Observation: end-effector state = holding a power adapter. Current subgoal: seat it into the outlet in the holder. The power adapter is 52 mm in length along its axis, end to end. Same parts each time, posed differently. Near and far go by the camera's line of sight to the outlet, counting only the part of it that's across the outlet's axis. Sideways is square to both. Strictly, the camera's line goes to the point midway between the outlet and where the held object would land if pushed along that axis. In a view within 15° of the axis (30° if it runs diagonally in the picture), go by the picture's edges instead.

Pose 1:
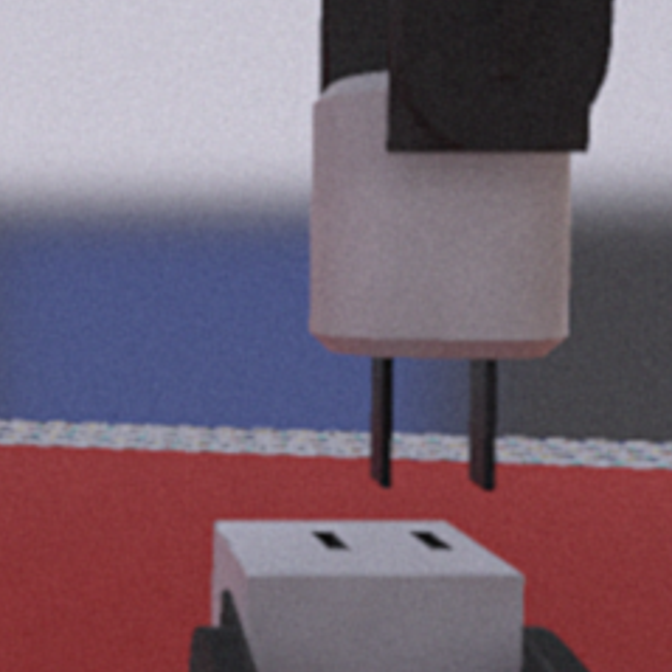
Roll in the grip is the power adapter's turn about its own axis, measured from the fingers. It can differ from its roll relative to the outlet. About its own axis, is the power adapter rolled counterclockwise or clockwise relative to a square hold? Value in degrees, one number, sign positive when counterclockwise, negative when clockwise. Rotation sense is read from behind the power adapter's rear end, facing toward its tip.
-7
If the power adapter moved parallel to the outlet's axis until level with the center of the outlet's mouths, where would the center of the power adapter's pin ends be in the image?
(429, 528)

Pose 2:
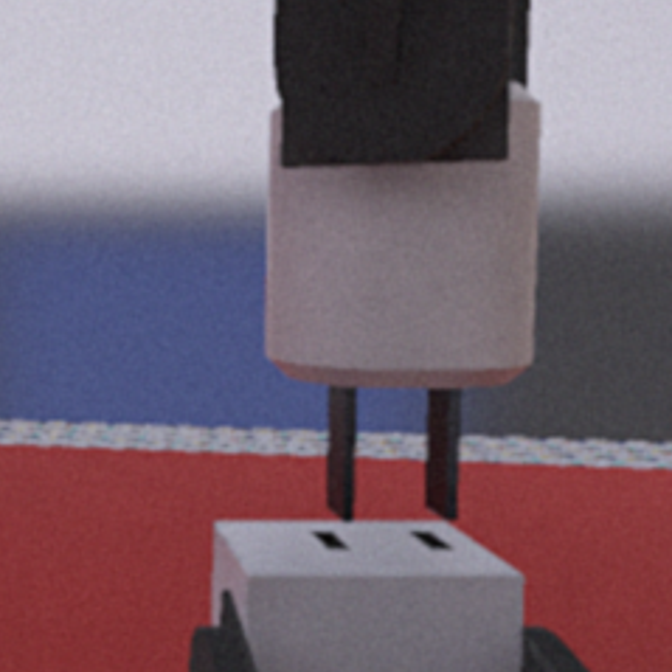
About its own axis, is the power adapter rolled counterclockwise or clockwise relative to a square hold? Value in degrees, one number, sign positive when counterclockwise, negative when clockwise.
31
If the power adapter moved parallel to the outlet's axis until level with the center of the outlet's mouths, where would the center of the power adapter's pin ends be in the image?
(389, 543)

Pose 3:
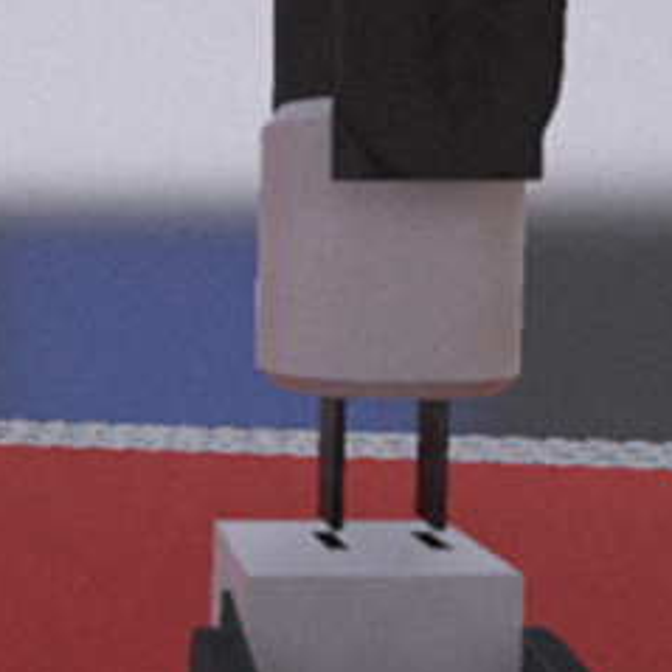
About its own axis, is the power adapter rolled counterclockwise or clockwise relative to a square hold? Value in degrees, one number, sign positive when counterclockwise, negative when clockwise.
0
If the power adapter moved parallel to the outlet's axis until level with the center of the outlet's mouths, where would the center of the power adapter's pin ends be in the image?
(379, 539)

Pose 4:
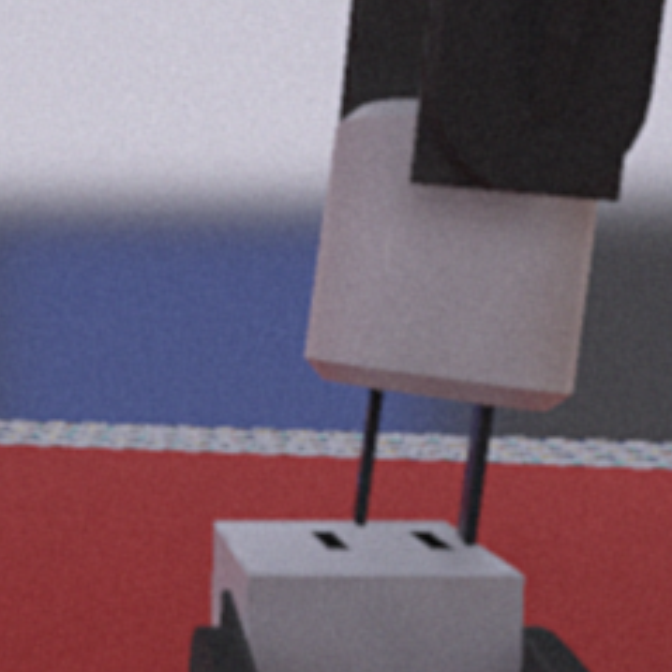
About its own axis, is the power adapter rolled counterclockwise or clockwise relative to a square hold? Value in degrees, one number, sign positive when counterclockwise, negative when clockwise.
-17
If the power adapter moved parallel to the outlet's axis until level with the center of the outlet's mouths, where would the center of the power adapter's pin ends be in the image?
(411, 541)

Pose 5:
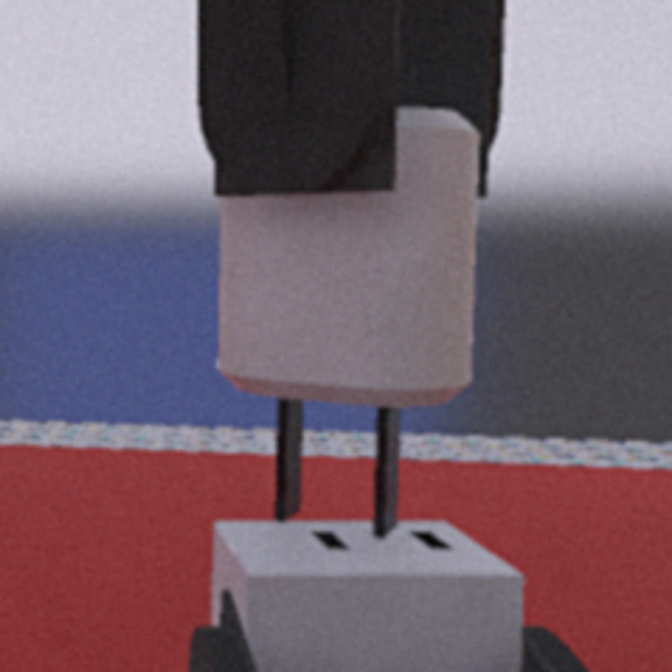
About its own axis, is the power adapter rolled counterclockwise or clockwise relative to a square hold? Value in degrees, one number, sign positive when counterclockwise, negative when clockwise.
12
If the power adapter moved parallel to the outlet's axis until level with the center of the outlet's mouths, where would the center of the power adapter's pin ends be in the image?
(335, 530)

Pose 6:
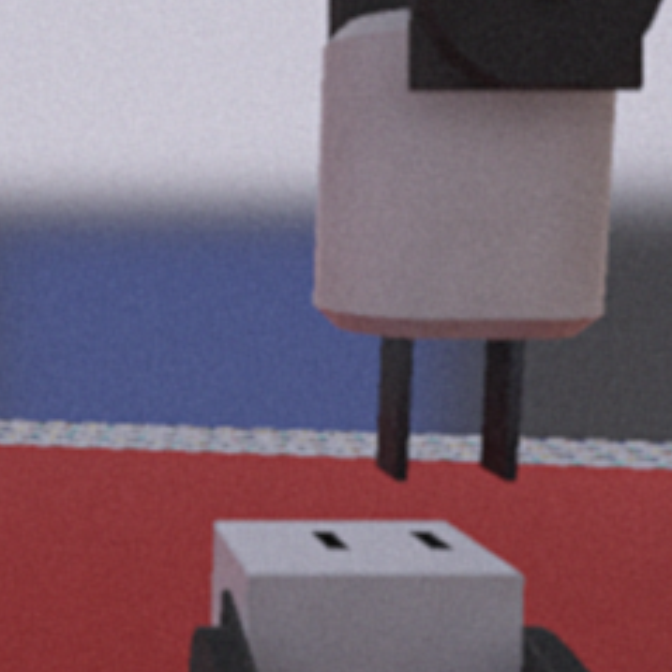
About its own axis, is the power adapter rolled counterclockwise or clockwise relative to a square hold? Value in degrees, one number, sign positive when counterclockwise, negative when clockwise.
1
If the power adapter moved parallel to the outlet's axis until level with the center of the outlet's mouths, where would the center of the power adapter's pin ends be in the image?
(442, 558)

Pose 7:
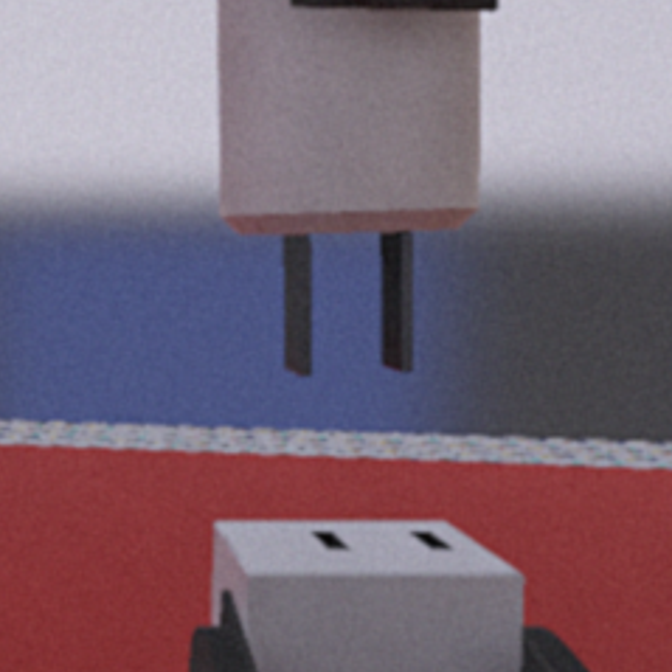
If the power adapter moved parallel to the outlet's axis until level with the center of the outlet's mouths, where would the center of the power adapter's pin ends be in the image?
(344, 537)

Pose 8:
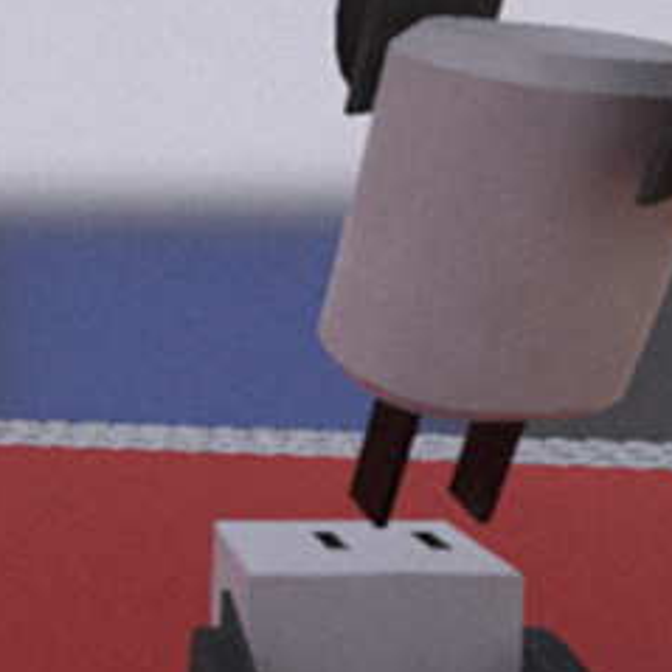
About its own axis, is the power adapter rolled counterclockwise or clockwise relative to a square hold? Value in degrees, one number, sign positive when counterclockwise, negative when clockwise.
-27
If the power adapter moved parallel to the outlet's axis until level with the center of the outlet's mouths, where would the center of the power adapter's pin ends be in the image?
(415, 575)
